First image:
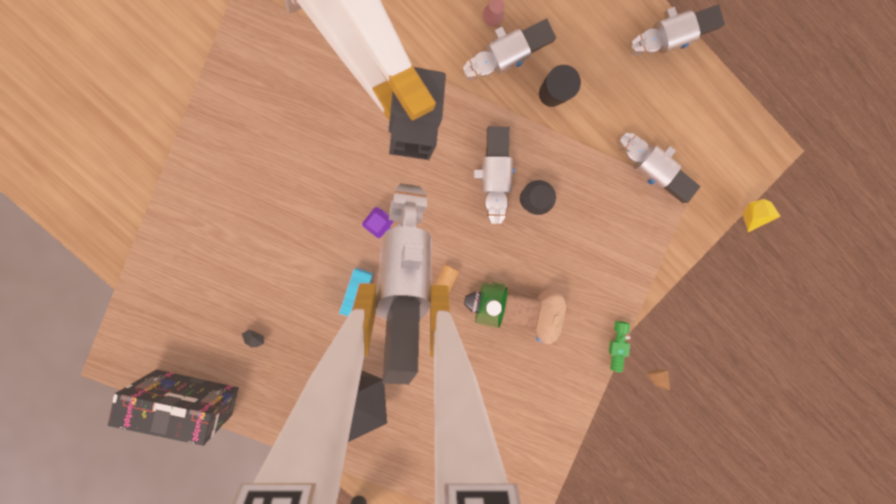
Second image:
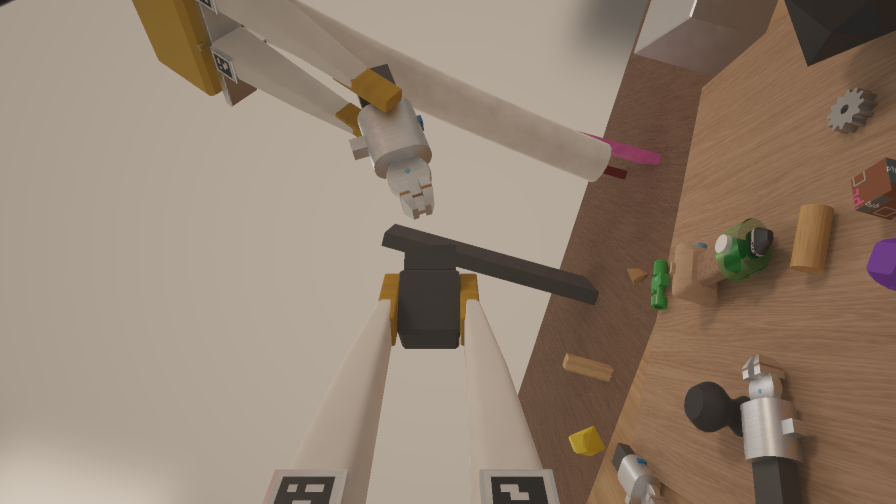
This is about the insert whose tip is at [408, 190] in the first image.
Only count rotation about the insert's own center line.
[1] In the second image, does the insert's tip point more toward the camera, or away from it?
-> Toward
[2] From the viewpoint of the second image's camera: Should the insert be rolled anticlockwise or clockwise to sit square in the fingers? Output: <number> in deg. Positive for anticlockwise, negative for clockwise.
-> -11
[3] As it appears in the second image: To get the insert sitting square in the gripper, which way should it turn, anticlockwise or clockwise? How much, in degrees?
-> 11 degrees clockwise
